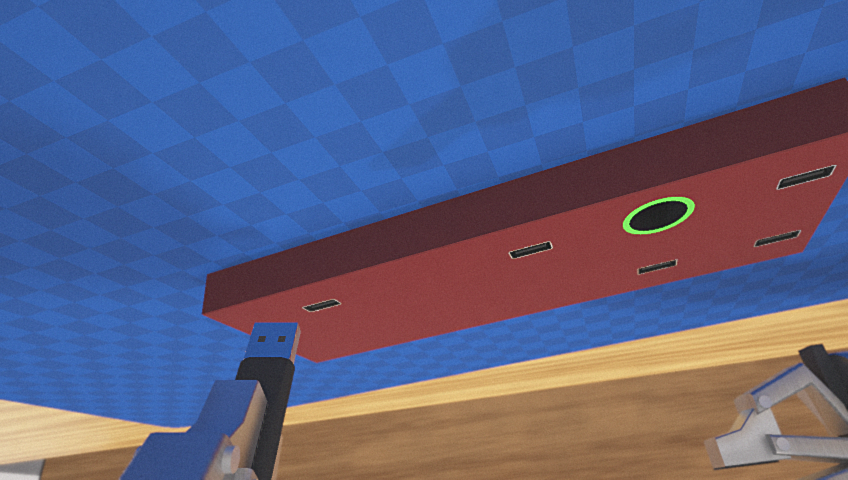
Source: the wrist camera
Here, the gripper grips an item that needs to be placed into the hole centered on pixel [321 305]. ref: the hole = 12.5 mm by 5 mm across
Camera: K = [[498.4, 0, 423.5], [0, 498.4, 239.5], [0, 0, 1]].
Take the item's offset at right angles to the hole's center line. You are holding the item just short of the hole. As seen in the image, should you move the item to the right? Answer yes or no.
Yes
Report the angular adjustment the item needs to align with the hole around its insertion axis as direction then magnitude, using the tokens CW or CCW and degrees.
CCW 23
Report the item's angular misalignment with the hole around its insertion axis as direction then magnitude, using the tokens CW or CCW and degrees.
CW 23
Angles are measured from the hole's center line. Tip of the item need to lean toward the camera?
Yes
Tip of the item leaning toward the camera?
No
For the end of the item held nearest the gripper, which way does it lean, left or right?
left
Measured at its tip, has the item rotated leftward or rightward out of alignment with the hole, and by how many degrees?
Rightward, 9°
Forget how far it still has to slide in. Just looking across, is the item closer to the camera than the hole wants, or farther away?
closer
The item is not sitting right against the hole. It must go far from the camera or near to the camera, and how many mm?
Far from the camera, by 29.6 mm.
